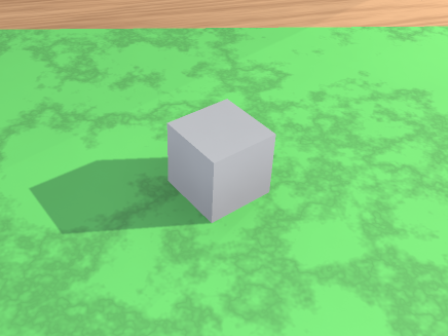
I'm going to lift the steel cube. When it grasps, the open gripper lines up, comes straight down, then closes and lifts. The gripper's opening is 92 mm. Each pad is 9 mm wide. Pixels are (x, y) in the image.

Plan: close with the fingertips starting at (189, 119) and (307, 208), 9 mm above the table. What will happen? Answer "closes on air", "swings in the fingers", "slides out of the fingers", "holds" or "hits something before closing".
holds
